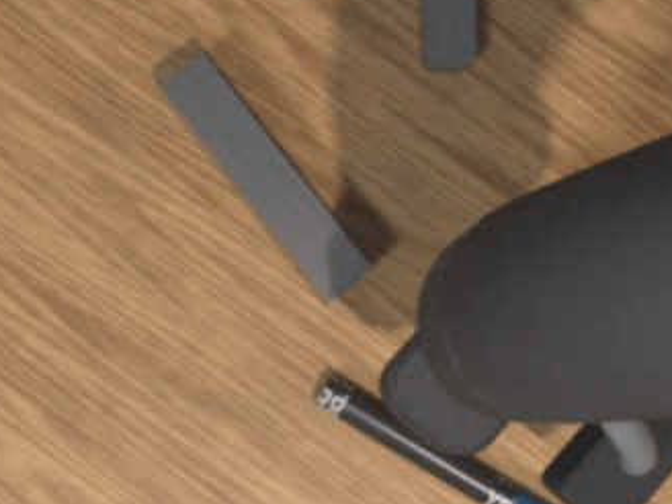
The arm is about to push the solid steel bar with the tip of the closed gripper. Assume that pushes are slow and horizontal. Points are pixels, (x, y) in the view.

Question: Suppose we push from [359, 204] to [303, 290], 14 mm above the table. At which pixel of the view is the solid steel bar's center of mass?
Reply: [264, 181]

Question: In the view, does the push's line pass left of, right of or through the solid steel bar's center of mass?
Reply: Right of it

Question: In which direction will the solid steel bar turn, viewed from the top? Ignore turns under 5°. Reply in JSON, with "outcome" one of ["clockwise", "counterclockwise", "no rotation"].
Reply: {"outcome": "clockwise"}
